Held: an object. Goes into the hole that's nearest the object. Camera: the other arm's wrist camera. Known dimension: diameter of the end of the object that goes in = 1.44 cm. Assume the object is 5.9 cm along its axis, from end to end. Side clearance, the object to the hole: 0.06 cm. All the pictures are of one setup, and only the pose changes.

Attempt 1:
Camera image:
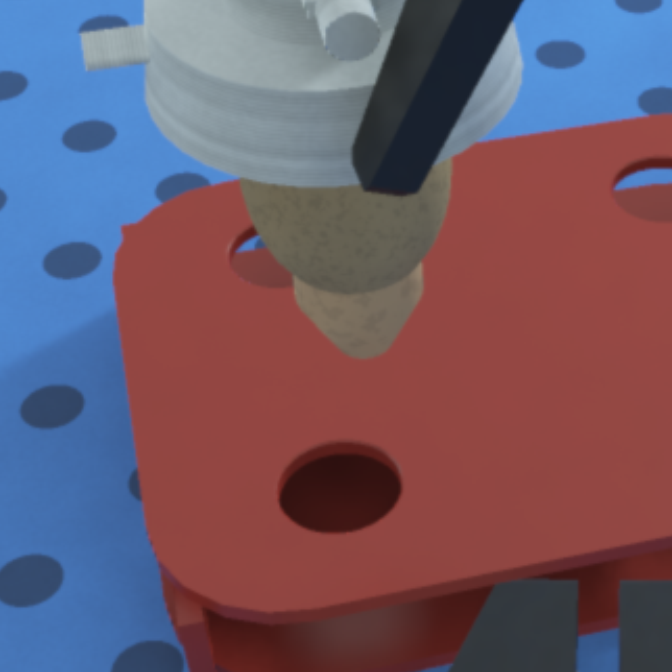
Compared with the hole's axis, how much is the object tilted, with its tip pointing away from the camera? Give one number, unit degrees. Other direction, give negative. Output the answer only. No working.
0

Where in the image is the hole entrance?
(339, 485)

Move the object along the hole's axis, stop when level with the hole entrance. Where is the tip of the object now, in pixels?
(382, 493)

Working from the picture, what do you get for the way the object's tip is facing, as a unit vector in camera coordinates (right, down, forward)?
[-0.02, 0.71, 0.70]

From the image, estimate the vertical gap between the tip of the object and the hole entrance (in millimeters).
26.2 mm

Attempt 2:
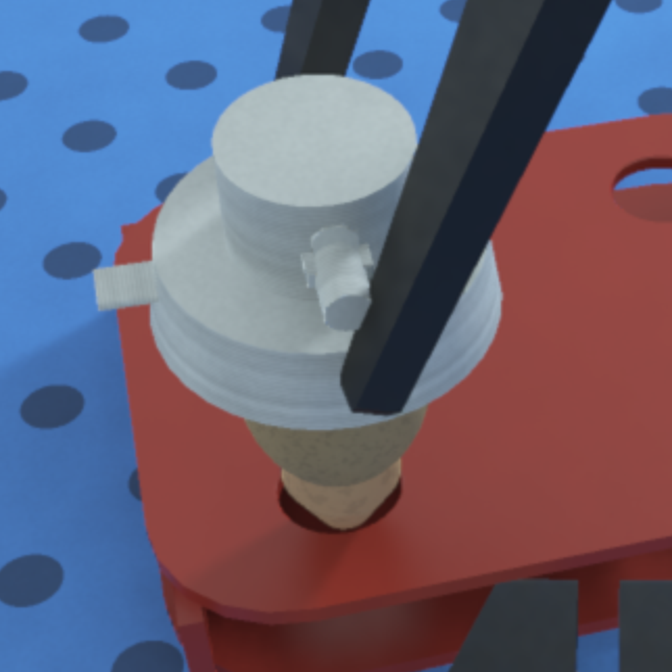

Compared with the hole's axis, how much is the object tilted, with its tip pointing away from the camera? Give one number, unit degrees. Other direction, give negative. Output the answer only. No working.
4

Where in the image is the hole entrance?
(339, 485)

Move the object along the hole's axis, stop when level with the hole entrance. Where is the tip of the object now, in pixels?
(345, 510)

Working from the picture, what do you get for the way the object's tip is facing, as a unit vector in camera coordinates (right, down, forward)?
[-0.06, 0.66, 0.75]

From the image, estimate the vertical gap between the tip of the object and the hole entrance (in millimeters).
0.4 mm
